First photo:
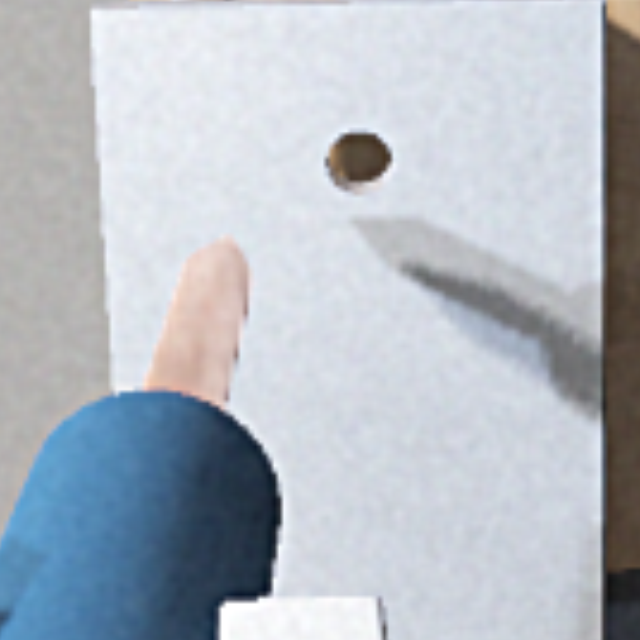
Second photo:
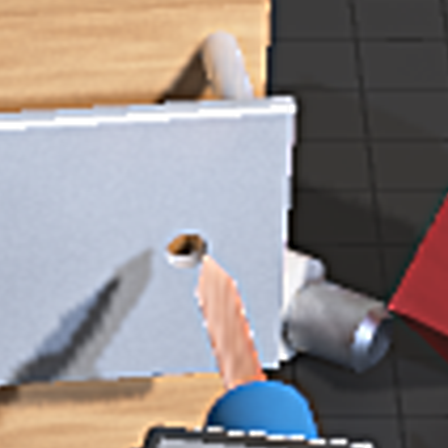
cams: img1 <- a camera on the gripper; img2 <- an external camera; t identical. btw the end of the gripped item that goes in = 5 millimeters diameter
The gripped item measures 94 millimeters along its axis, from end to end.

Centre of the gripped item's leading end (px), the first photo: (228, 238)
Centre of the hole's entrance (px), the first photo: (359, 163)
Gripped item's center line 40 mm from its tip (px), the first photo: (143, 545)
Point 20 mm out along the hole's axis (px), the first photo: (350, 260)
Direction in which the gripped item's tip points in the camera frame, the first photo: [-0.01, -0.20, 0.98]
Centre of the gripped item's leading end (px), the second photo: (206, 257)
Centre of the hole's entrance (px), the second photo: (186, 251)
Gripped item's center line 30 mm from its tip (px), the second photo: (247, 394)
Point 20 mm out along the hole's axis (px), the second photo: (212, 338)
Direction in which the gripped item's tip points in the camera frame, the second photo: [-0.14, -0.65, 0.75]
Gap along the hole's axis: 14.7 mm
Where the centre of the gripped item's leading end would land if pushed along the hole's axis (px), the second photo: (187, 193)
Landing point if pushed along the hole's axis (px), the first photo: (248, 169)
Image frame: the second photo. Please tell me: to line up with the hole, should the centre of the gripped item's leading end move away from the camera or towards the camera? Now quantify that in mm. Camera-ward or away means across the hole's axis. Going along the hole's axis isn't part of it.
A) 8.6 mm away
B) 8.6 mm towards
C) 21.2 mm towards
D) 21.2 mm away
A
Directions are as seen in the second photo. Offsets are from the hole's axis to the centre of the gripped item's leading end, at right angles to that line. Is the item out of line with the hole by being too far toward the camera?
Yes
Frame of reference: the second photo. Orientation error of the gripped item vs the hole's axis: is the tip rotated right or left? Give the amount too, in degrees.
0°
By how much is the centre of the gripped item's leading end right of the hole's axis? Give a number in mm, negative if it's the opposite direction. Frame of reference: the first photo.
-8.6
